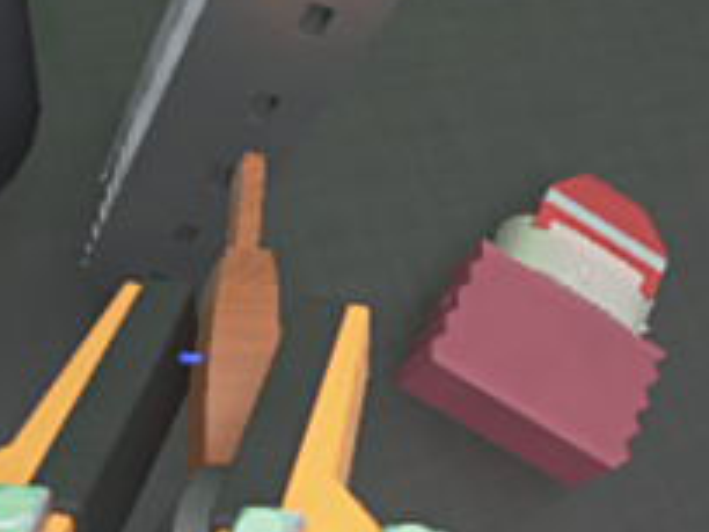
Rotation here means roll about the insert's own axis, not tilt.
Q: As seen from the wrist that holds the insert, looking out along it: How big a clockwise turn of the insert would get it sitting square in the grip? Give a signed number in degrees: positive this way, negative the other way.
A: -21
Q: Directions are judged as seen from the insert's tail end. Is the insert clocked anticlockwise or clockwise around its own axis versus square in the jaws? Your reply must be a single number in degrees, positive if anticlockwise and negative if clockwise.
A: -21
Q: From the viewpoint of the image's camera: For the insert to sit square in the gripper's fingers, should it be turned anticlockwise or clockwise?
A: Anticlockwise
